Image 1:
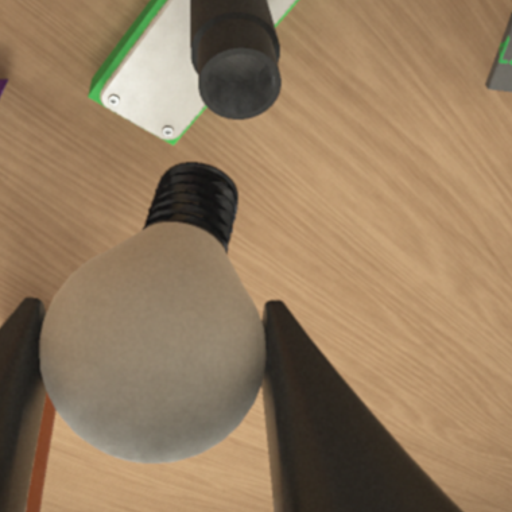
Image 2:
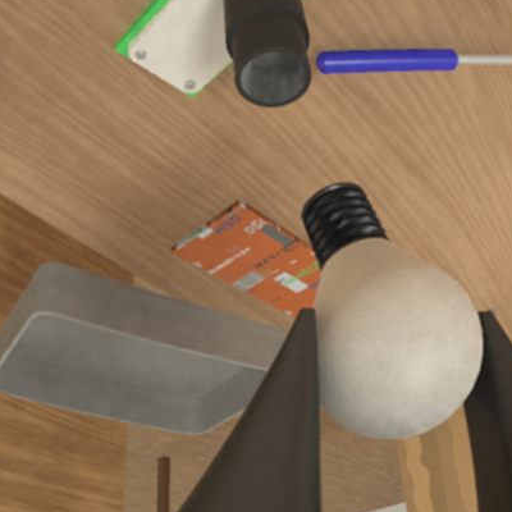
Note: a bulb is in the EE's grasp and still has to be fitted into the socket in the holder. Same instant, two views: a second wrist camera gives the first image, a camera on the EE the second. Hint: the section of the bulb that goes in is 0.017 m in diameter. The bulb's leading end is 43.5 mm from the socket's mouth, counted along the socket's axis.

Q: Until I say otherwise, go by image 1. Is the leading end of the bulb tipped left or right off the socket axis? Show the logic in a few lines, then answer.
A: Leading end at (199, 190)
50 mm back along its center line: (134, 414)
If it were straight, that would be at (203, 411)
The difference has a component of 71.0 px left
At about 6.69 px/mm, that's 71.0 / 6.69 = 10.6 mm
Its back end leans asin(10.6 / 50) = 12° that way, so its leading end points right
Answer: right
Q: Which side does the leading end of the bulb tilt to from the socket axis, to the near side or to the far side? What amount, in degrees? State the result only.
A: 3 deg to the near side
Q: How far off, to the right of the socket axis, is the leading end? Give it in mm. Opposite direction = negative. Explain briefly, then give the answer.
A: Leading end at (199, 190), socket at (240, 85)
Gap along the axis ≈ 43.5 mm
Pushed straight in, it lands at (196, 81)
Its miss has a component of 42.6 px left
Scale that way ≈ 3.82 px/mm
Offset = 42.6 / 3.82 = 11.2 mm
Answer: -11.2
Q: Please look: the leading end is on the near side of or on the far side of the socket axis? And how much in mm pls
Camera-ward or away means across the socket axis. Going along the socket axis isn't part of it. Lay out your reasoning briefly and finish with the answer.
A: Image 1: leading end at (199, 190), socket at (240, 85)
Image 2: leading end at (332, 205), socket at (273, 78)
Let g be the gap along the axis, d the offset away from image 1's camera, and s the offset to the right in image 1
s ≈ -11.2 mm
In image 1 it looks 19.9 mm out along the axis: 0.52 g + 0.85 d + 0.06 s = 19.9
In image 2 it looks 30.9 mm out along the axis: 0.64 g - 0.76 d - 0.13 s = 30.9
Solving: g = 43.3 mm, d = -2.3 mm
Answer: 2.3 mm to the near side
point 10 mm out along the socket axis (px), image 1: (242, 105)
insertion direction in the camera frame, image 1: [0.00, -0.58, 0.81]
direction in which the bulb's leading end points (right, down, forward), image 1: [0.21, -0.62, 0.76]
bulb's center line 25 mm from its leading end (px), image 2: (370, 293)
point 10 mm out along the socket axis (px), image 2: (276, 101)
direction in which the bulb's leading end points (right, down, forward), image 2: [-0.13, -0.72, 0.68]
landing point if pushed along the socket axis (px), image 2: (311, 85)
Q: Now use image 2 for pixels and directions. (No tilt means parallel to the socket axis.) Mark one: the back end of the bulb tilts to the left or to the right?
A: right
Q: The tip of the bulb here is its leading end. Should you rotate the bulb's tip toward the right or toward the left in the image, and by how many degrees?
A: Toward the right, 13°
